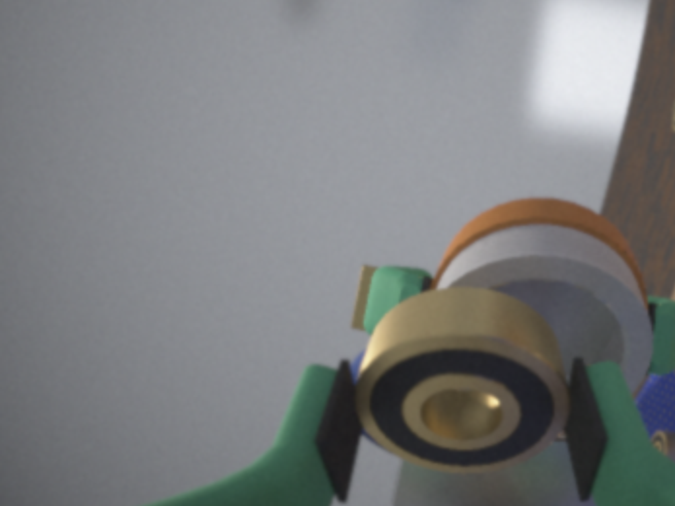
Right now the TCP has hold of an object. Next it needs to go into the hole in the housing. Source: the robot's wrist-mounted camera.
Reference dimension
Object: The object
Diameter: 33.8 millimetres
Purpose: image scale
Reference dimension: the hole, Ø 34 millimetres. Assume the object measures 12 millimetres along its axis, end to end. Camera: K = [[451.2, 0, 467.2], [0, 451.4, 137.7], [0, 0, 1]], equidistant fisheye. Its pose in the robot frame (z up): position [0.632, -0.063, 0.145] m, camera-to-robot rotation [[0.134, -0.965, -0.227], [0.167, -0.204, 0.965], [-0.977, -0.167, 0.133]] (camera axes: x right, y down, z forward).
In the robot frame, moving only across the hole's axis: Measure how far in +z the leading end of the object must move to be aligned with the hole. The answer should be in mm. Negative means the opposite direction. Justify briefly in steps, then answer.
Move right ≈ 12.6 mm, along [0.06, 0.01, -1.00]
Move away from the camera ≈ 1.8 mm, along [-1.00, 0.00, -0.06]
z: 12.6 × -1.0 + 1.8 × -0.06 = -12.7 mm
Answer: -12.7
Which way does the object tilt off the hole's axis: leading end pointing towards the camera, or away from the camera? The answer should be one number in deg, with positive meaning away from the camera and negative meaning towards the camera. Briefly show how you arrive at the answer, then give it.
If it were straight, the object would be seen about 42° from end-on
It's seen about 42° from end-on
Its back end leans 42 - 42 = 0°
Answer: 0
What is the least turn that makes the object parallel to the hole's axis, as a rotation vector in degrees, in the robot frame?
[-7, 0, 0]
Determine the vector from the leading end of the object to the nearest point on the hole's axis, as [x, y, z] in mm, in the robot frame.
[-1.0, 0.1, -12.7]
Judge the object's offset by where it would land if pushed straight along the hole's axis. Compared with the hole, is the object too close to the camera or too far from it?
Too close
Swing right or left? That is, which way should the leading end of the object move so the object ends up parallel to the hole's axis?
right
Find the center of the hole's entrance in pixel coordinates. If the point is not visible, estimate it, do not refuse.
(535, 358)
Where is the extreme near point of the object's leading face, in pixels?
(471, 287)
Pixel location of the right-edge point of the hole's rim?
(622, 365)
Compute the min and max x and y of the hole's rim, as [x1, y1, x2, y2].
[447, 283, 624, 417]
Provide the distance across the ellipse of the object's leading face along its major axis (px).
191 px
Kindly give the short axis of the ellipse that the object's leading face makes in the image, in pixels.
138 px
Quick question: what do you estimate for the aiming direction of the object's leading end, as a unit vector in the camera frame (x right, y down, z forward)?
[0.03, -0.23, 0.97]
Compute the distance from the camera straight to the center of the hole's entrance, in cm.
8.9 cm
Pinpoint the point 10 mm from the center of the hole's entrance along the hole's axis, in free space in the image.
(533, 394)
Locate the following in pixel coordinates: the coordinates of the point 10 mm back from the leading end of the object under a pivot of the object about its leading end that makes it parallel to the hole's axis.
(454, 404)
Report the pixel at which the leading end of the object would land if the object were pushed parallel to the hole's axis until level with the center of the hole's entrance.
(470, 343)
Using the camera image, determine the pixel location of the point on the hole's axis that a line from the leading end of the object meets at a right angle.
(534, 381)
